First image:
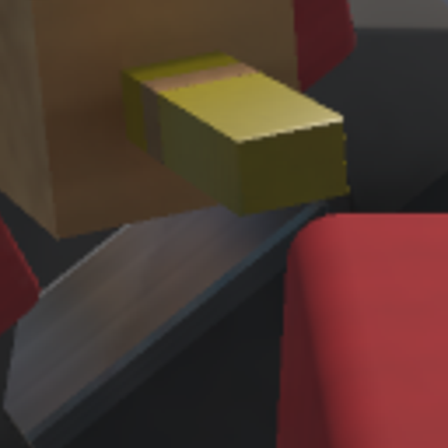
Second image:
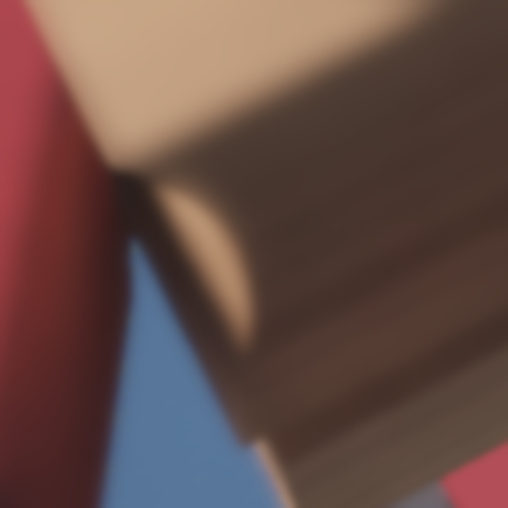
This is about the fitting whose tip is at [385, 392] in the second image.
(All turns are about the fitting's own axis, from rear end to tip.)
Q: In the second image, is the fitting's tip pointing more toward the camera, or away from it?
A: away

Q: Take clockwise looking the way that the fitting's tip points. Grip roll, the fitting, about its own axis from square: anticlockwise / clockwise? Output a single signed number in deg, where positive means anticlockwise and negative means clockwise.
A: 28
